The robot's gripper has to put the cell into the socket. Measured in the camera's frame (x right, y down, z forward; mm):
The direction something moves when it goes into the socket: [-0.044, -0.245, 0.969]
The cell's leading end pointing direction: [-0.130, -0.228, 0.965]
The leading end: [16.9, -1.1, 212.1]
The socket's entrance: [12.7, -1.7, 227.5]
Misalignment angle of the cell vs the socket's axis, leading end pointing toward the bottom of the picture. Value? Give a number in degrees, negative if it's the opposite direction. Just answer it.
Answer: 1

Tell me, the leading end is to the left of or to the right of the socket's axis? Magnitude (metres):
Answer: 0.0035 m right

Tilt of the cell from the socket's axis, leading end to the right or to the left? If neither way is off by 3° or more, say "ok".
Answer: Left

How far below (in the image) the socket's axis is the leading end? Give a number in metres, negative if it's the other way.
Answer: -0.0032
